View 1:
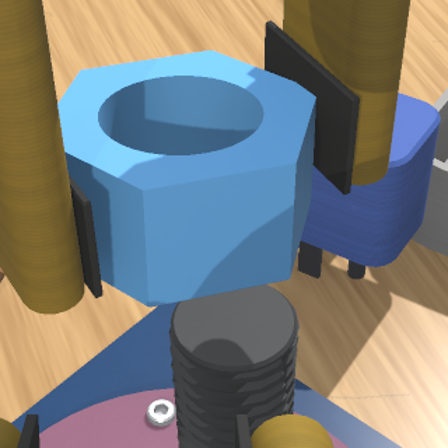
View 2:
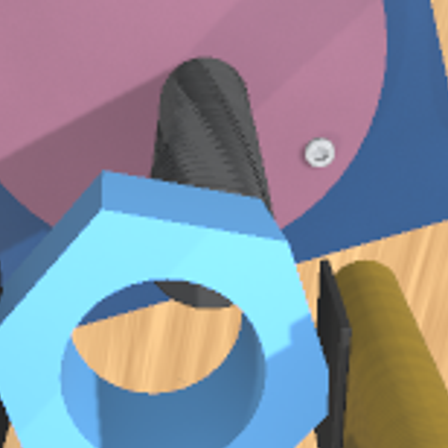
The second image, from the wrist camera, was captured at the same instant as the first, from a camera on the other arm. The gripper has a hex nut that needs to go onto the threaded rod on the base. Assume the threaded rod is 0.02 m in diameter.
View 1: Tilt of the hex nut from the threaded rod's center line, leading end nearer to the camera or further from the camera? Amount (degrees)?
9° nearer

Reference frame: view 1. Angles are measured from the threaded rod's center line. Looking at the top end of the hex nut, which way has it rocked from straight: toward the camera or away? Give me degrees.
Away from the camera, 9°
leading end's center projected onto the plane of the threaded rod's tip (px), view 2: (161, 240)
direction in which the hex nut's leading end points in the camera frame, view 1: [0.02, 0.76, 0.65]
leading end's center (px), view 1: (183, 226)

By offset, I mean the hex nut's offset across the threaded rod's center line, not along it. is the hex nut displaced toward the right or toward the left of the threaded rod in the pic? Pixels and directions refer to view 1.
toward the left

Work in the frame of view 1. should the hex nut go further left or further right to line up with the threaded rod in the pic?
further right
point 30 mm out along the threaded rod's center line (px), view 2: (214, 367)
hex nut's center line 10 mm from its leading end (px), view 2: (160, 348)

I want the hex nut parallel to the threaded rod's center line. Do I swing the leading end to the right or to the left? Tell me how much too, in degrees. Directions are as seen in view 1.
1° right
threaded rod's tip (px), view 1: (233, 320)

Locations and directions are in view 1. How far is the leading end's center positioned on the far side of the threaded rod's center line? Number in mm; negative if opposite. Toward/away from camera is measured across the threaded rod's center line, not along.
-1.8

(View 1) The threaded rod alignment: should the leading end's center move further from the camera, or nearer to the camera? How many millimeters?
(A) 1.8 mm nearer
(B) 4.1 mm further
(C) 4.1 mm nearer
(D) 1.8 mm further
D
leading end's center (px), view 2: (155, 313)
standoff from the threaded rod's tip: 20.9 mm
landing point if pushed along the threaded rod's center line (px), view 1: (188, 330)
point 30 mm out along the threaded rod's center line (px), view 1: (232, 164)
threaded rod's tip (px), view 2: (209, 251)
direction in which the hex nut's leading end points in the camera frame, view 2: [-0.09, -0.27, 0.96]
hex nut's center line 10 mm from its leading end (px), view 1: (181, 162)

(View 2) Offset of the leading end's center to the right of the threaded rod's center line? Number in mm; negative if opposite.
-6.8

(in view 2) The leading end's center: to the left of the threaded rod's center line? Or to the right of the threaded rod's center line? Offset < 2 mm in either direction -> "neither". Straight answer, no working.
left

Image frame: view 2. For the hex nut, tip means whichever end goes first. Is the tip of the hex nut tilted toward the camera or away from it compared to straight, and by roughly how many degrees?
Away from the camera, 7°

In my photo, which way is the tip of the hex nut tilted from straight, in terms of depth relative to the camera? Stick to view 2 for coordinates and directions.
Away from the camera
